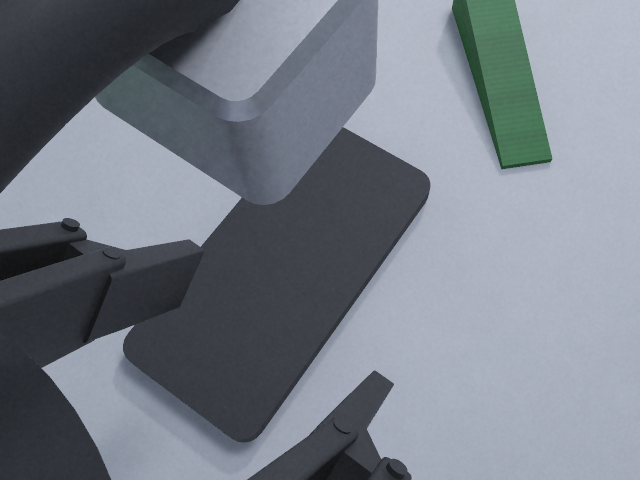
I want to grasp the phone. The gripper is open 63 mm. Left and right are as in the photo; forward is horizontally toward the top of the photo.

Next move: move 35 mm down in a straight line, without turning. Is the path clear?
Yes.
